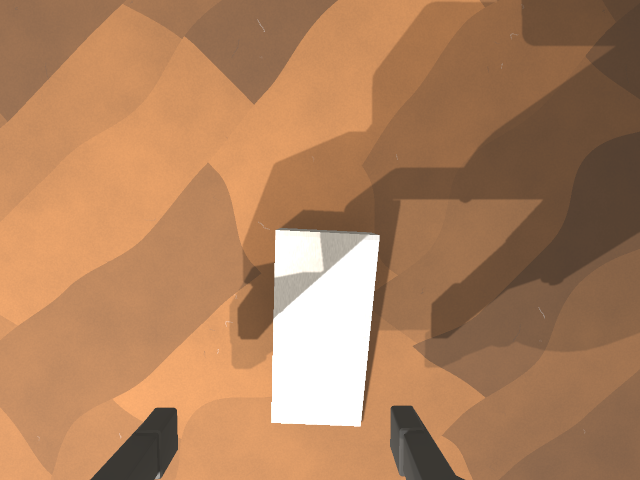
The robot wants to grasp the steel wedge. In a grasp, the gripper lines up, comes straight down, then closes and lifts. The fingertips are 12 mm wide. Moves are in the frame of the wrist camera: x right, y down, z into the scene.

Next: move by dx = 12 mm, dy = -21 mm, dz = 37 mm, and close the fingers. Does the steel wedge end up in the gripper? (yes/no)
yes

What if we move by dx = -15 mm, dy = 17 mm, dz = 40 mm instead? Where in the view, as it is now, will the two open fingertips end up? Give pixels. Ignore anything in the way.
(176, 423) and (338, 421)

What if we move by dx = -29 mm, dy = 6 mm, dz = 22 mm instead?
(123, 416) and (305, 414)

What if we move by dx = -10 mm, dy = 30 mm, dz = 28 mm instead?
(178, 470) and (353, 468)

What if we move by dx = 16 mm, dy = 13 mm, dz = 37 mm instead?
(247, 417) and (412, 416)

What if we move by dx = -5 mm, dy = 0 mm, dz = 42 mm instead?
(201, 382) and (362, 381)

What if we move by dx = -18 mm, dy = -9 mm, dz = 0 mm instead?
(124, 402) and (337, 400)

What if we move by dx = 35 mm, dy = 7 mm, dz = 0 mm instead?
(282, 448) and (493, 446)
